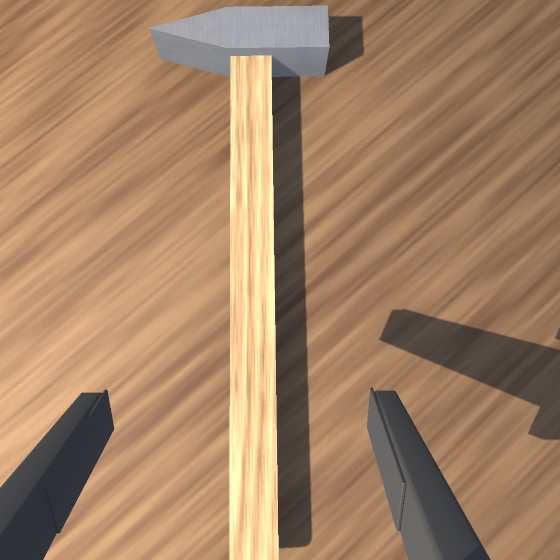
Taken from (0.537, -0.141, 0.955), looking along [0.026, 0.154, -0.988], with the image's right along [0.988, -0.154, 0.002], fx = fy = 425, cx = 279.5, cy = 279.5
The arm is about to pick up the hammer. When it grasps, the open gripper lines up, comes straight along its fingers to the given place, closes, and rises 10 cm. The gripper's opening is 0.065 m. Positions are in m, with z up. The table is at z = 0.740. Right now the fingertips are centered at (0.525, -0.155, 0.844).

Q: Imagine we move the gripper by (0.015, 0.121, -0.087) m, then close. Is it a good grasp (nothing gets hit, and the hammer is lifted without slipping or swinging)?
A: Yes.

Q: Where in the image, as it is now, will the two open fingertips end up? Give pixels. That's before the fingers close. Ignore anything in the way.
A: (187, 132) and (317, 132)
